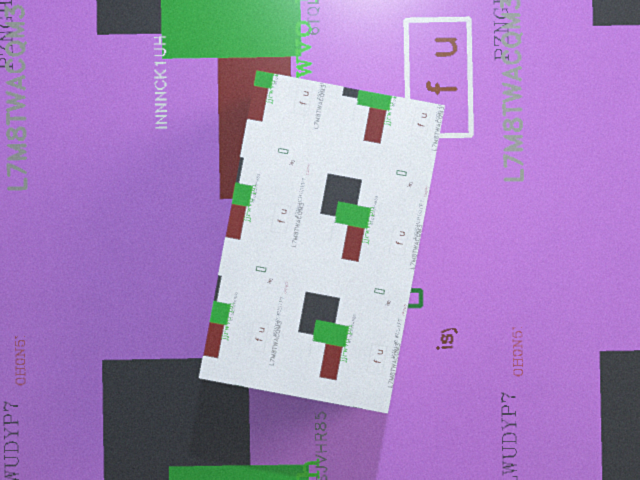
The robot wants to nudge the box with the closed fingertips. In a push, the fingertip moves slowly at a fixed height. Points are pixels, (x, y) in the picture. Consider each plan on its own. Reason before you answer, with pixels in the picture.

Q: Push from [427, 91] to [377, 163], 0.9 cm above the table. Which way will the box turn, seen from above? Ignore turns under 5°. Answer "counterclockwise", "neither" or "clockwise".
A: Center of mass: [321, 242]
The line of the push goes through the center of mass.
That leaves almost no lever to turn it.
Answer: neither

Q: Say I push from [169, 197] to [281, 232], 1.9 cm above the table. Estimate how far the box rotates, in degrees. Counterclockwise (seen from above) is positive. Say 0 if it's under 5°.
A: Center of mass: [321, 242]
Looking along the push, its line passes 0.2 cm right of the center of mass.
That leaves almost no lever to turn it.
Answer: 0

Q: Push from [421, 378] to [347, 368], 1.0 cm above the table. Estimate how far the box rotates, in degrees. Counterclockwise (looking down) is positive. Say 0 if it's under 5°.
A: Center of mass: [321, 242]
Looking along the push, its line passes 7.3 cm left of the center of mass.
Pushing on the left turns it clockwise.
Answer: -19
